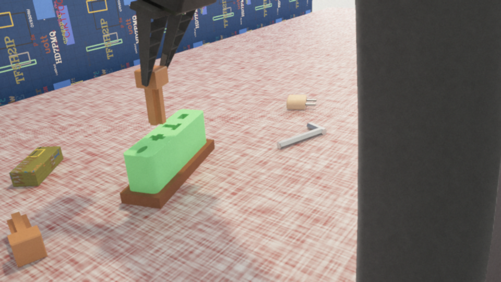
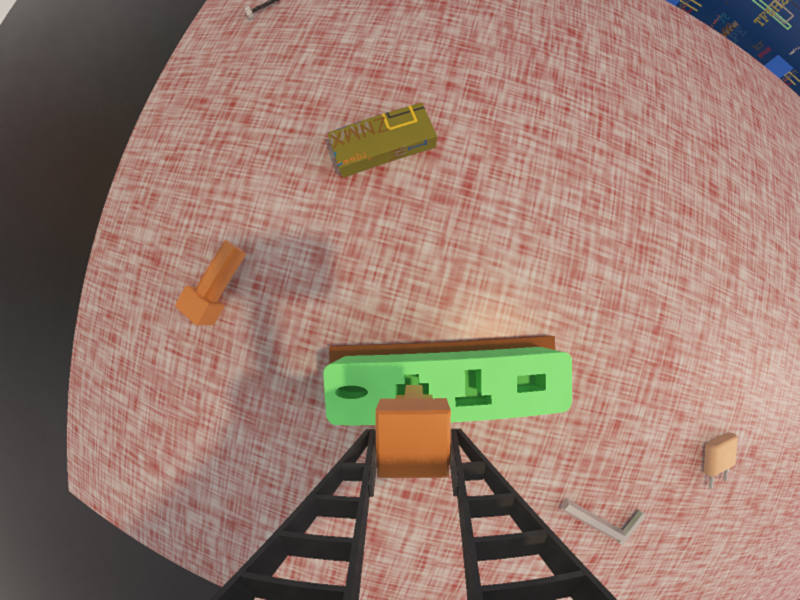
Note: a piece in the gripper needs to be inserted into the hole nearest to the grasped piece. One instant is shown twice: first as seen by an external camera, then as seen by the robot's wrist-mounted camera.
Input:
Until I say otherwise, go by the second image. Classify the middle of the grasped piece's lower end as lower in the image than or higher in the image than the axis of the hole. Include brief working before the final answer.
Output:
Tip at (414, 402), hole at (412, 390)
Gap along the axis ≈ 16.1 mm
Pushed straight in, it lands at (414, 395)
Its miss has a component of 4.4 px toward the bottom of the picture
Scale that way ≈ 1.99 px/mm
Offset = 4.4 / 1.99 = 2.2 mm
So: lower

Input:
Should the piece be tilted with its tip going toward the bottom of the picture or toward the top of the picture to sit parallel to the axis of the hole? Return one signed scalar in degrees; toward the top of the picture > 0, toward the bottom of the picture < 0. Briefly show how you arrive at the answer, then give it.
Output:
Tip at (414, 402)
50 mm back along its center line: (413, 440)
If it were straight, that would be at (413, 436)
The difference has a component of 3.5 px toward the bottom of the picture
At about 2.95 px/mm, that's 3.5 / 2.95 = 1.2 mm
Its tail end leans asin(1.2 / 50) = 1° that way, so its tip points toward the top of the picture
So: -1

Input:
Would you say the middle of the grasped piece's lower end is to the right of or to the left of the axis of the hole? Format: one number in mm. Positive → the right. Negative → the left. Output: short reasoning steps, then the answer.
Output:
Tip at (414, 402), hole at (412, 390)
Gap along the axis ≈ 16.1 mm
Pushed straight in, it lands at (414, 395)
Its miss has a component of 2.1 px to the right
Scale that way ≈ 2.05 px/mm
Offset = 2.1 / 2.05 = 1.0 mm
So: 1.0
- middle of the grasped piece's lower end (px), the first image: (157, 122)
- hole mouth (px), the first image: (157, 137)
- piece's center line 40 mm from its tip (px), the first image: (152, 84)
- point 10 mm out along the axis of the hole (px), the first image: (156, 128)
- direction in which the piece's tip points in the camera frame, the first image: [0.03, 0.91, 0.42]
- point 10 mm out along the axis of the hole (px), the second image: (412, 394)
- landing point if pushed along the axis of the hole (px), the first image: (159, 137)
